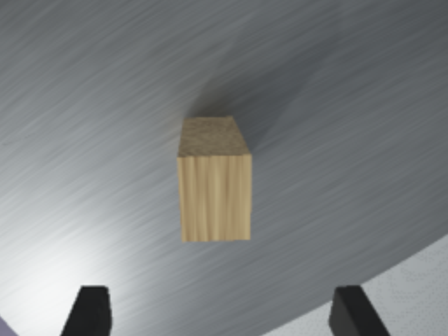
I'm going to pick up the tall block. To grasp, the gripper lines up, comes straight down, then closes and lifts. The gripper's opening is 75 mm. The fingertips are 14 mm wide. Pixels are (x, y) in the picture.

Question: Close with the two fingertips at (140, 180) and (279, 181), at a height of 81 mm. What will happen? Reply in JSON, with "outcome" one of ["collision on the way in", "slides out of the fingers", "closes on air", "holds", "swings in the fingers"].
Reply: {"outcome": "holds"}
